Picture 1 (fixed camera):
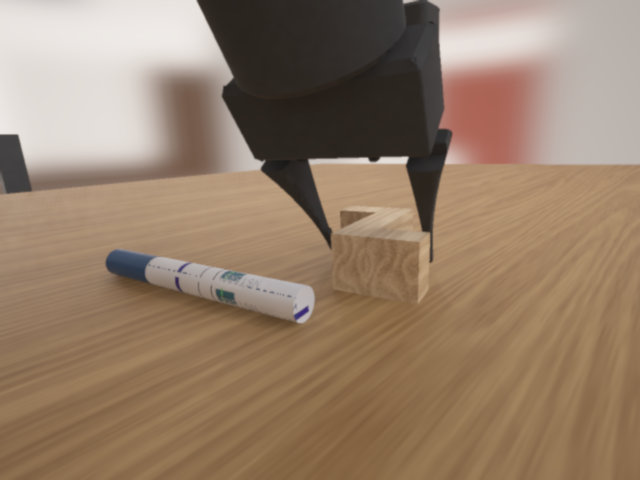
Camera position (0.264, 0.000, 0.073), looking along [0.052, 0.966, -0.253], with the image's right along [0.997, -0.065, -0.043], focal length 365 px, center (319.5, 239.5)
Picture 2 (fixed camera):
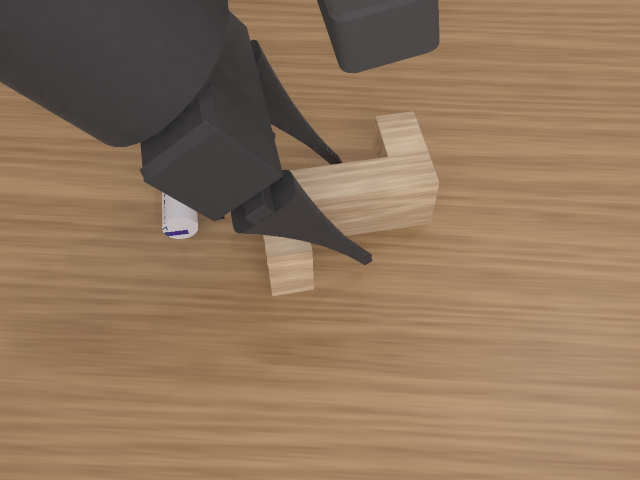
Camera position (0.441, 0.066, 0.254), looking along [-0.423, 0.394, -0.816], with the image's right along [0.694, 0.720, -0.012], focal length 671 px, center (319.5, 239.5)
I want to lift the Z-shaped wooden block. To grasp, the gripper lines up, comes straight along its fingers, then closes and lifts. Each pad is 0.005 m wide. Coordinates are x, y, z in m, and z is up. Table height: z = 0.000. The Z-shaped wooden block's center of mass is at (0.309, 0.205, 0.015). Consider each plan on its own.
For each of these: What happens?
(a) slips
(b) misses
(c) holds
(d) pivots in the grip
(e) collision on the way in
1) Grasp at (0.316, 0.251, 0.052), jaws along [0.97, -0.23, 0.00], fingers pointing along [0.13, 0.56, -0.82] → b
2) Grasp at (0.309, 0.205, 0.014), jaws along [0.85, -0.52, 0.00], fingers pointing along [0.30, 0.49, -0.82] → c
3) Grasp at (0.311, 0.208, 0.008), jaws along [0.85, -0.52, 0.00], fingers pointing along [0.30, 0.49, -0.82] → c
